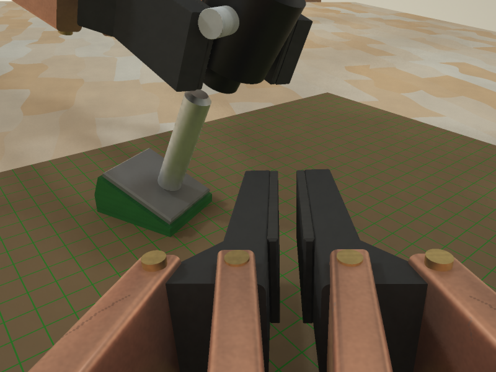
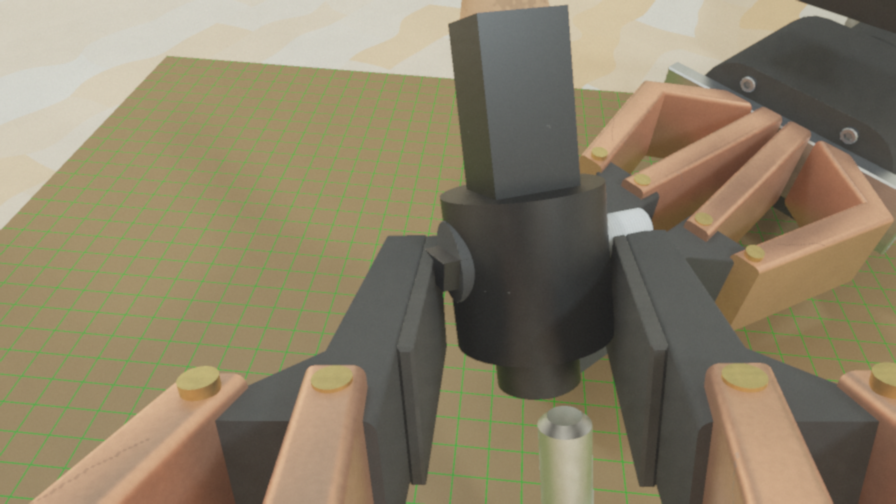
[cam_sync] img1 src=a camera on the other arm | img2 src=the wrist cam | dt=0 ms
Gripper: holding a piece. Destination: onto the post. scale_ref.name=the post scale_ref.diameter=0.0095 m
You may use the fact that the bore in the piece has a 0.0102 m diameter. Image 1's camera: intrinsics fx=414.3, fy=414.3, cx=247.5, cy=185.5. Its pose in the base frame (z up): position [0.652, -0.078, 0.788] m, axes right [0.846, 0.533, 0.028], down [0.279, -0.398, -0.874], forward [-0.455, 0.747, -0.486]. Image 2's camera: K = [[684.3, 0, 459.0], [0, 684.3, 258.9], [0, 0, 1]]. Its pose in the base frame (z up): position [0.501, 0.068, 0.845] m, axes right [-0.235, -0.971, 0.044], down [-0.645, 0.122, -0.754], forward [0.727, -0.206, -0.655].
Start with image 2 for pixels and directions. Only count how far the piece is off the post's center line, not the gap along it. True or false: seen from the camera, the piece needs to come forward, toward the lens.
True

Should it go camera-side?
Yes.

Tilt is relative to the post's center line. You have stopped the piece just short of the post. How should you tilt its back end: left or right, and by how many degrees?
Right, 2.6°

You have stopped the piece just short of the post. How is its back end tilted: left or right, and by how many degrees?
Left, 2.6°

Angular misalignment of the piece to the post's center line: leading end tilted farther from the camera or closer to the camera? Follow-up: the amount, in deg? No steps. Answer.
Closer, 5.1°

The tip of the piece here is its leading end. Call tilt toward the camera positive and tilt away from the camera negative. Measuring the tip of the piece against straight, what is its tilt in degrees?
+5.1°

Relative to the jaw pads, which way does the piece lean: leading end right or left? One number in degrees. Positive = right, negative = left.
4.4
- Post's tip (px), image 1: (199, 93)
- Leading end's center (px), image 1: (217, 80)
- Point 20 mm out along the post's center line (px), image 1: (218, 38)
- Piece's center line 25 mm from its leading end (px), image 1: (250, 10)
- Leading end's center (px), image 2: (539, 381)
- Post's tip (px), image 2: (564, 415)
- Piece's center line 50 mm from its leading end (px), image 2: (512, 87)
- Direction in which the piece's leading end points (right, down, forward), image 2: [0.11, 0.96, 0.26]
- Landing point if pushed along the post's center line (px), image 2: (540, 411)
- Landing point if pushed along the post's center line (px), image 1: (211, 96)

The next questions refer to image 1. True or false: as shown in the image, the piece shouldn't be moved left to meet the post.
False

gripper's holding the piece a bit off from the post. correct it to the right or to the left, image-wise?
to the left
